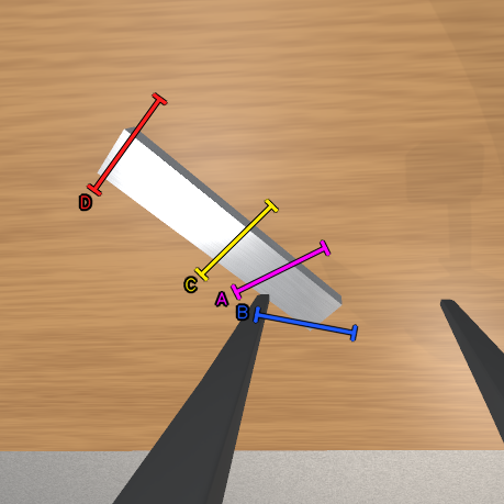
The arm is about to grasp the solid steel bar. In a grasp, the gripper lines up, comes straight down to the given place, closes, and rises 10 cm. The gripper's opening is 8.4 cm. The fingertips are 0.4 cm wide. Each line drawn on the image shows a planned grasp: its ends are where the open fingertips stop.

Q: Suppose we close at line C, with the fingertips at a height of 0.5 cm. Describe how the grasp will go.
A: It's held firmly, and lifts cleanly.
